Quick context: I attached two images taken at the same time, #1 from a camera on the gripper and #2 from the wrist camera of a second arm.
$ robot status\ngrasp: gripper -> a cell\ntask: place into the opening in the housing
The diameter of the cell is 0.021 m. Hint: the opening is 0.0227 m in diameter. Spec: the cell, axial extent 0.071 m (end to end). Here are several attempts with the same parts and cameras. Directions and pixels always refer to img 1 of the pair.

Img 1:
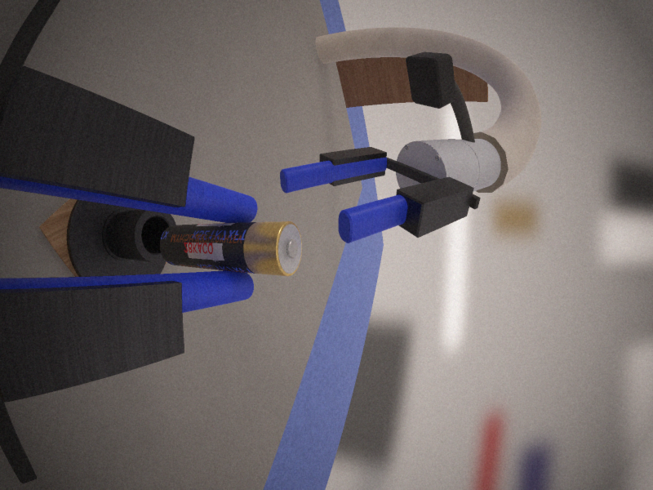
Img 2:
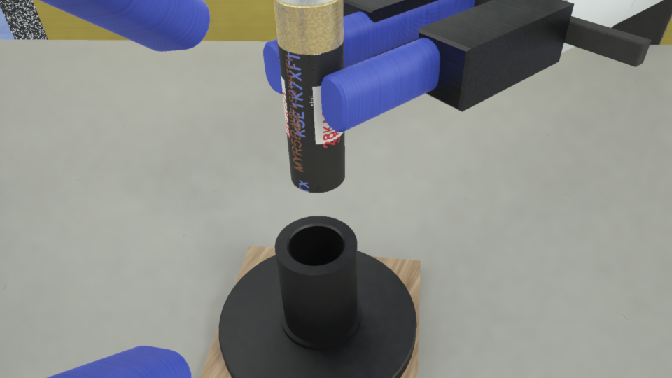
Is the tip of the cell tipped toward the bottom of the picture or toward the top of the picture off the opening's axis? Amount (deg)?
0°

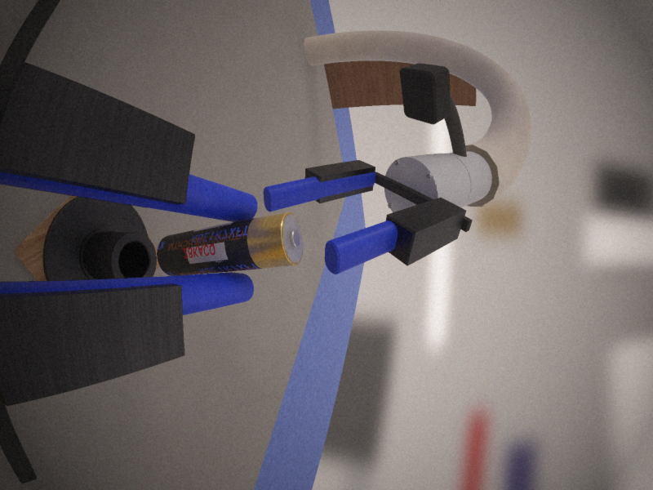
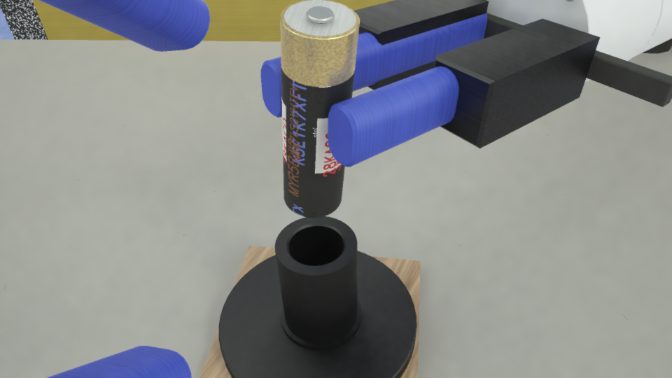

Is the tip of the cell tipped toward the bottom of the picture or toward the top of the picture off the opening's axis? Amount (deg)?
9° down

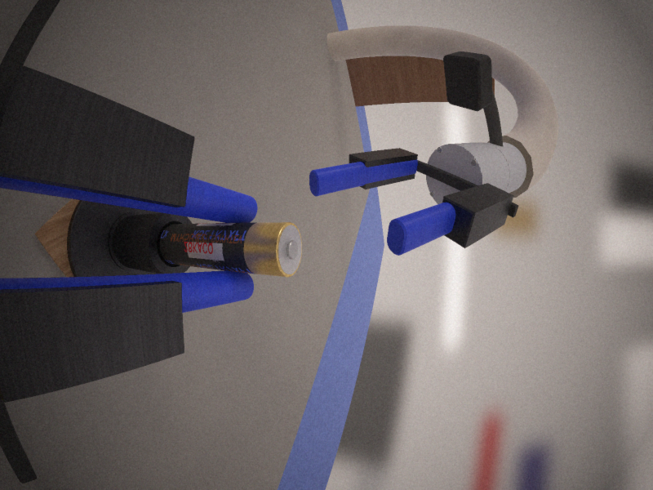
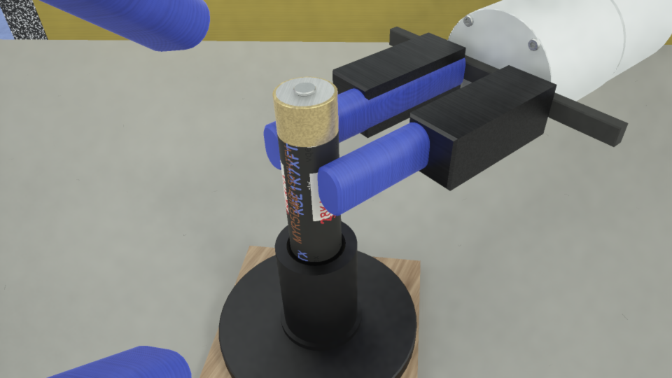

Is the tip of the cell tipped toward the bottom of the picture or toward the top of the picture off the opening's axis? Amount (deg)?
0°

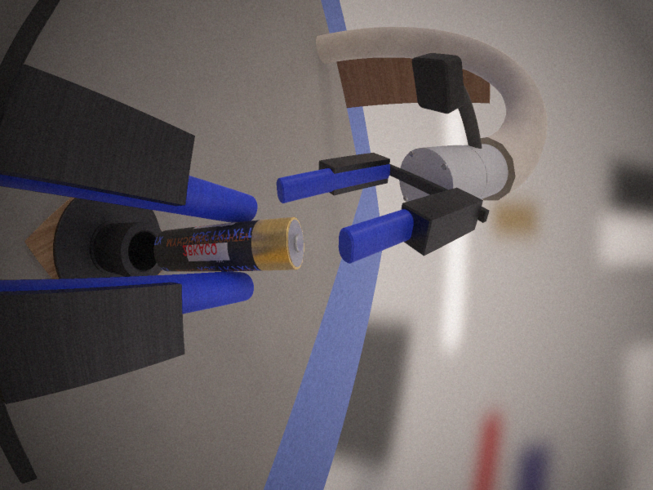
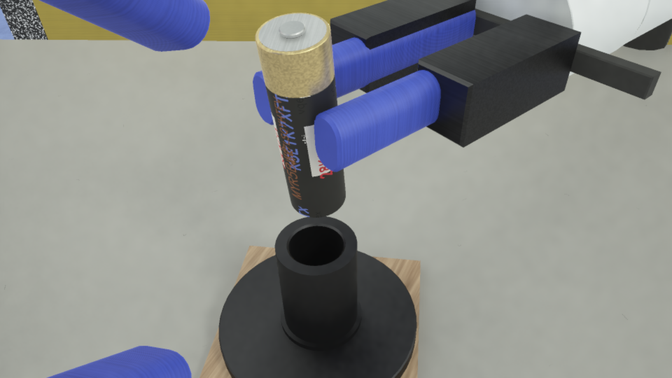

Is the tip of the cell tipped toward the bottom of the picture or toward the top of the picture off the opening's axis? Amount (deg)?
6° down
